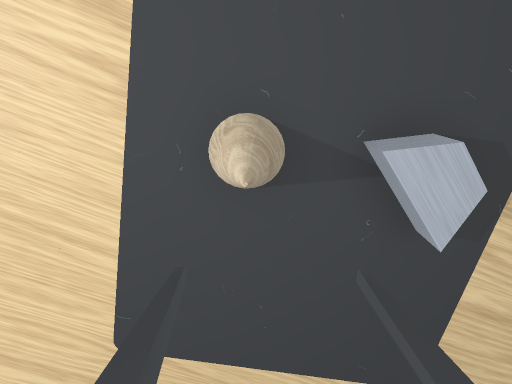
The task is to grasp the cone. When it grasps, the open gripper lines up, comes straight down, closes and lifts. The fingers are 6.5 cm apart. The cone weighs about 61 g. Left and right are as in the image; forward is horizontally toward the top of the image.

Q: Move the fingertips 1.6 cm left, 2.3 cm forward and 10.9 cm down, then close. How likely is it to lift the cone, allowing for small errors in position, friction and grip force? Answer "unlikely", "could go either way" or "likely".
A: could go either way

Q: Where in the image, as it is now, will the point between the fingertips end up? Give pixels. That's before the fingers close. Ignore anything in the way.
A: [239, 153]

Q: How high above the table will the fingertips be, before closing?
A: 5.1 cm
